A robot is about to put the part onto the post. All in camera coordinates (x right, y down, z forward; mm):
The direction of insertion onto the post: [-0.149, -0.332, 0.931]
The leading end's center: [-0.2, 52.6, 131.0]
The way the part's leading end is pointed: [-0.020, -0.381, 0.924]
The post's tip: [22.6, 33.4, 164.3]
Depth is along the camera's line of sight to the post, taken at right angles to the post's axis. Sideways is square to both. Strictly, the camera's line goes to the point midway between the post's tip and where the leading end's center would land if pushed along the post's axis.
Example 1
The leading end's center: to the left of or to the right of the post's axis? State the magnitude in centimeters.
Left, 2.90 cm
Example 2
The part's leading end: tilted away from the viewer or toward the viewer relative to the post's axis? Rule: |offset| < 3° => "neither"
neither
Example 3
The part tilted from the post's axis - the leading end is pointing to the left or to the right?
Right
